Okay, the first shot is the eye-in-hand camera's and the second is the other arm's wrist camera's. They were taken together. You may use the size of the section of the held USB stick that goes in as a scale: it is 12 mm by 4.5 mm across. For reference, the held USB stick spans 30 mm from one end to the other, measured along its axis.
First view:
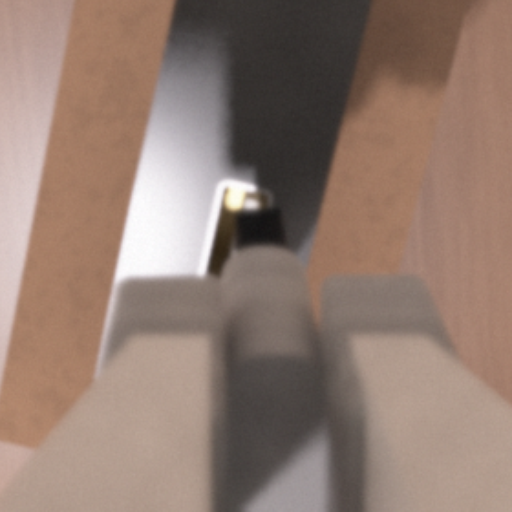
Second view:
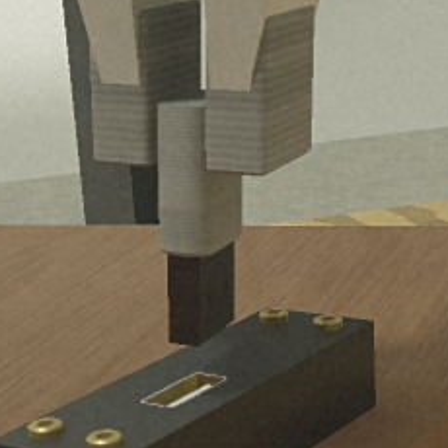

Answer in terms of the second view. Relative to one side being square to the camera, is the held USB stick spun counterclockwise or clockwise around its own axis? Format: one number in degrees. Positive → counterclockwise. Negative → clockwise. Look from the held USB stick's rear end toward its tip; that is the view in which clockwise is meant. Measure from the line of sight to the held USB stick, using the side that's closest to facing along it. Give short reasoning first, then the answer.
Across its tip, its midline runs from (187, 330) to (218, 334)
Square to the camera, that would run from (185, 332) to (219, 331)
So it's rolled about 24° clockwise
=> -24
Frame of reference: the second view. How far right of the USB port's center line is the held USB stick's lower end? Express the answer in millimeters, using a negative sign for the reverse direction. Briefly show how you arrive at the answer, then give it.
Tip at (202, 332), USB port at (184, 389)
Gap along the axis ≈ 7.9 mm
Pushed straight in, it lands at (206, 388)
Its miss has a component of 21.9 px right
Scale that way ≈ 7.42 px/mm
Offset = 21.9 / 7.42 = 3.0 mm
=> 3.0
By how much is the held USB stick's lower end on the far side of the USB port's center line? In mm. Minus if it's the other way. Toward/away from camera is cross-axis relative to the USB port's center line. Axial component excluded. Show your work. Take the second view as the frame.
The second view: tip at (202, 332), USB port at (184, 389)
The first view: tip at (257, 265), USB port at (234, 244)
Let g be the gap along the axis, d the offset away from the second view's camera, and s the offset to the right in the second view
s ≈ 3.0 mm
In the second view it looks 7.5 mm out along the axis: 0.94 g + 0.33 d = 7.5
In the first view it looks 1.7 mm out along the axis: 0.4 g - 0.78 d - 0.48 s = 1.7
Solving: g = 8.0 mm, d = 0.1 mm
=> 0.1
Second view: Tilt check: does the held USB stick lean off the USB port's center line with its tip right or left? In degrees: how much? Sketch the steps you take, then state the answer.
Tip at (202, 332)
30 mm back along its center line: (200, 101)
If it were straight, that would be at (185, 100)
The difference has a component of 15.0 px right
At about 8.06 px/mm, that's 15.0 / 8.06 = 1.9 mm
Its rear end leans asin(1.9 / 30) = 4° that way, so its tip points left
=> 4° left
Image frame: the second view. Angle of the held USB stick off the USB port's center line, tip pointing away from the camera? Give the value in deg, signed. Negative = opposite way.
1
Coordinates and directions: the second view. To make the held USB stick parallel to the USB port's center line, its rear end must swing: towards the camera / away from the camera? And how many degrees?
1° away
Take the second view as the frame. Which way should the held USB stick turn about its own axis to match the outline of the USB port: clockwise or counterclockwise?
Clockwise
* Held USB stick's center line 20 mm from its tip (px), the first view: (268, 371)
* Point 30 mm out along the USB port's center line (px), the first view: (215, 400)
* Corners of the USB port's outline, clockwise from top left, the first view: (223, 183), (270, 194), (244, 303), (198, 293)
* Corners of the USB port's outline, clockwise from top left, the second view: (141, 401), (196, 373), (226, 378), (171, 407)
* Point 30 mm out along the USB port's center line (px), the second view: (166, 166)
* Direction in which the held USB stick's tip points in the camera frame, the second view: [0.01, 0.92, 0.39]
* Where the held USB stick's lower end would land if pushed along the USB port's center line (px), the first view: (259, 233)
